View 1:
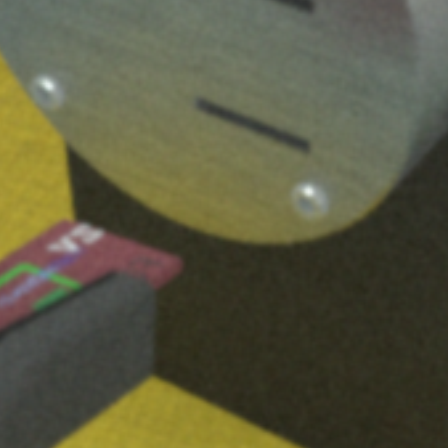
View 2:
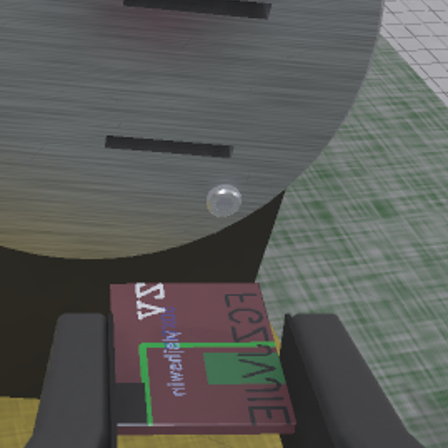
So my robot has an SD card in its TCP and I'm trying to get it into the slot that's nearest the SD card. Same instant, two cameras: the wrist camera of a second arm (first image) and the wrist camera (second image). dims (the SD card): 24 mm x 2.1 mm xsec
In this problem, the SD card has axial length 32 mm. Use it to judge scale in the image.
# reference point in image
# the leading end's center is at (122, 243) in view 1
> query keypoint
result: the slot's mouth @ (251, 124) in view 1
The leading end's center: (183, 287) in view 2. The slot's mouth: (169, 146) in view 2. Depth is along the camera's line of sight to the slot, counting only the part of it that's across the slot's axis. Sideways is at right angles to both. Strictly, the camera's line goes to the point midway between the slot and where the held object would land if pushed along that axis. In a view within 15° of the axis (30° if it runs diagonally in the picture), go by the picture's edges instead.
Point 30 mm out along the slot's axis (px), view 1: (152, 215)
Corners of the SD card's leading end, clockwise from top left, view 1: (65, 217), (181, 258), (182, 269), (66, 228)
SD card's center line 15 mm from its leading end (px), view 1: (64, 283)
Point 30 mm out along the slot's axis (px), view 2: (180, 252)
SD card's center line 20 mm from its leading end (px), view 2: (196, 369)
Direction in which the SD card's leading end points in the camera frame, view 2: [-0.01, -0.63, 0.77]
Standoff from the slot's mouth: 3.84 cm
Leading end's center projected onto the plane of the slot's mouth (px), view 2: (169, 146)
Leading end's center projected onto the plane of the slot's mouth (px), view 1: (252, 124)
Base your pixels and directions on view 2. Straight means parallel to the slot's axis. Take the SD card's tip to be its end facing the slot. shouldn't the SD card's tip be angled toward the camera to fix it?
yes
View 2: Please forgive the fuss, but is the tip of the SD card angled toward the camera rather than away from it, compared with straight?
No
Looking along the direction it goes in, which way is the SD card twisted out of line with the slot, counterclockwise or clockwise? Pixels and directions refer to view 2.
It's twisted 6° counterclockwise out of line.
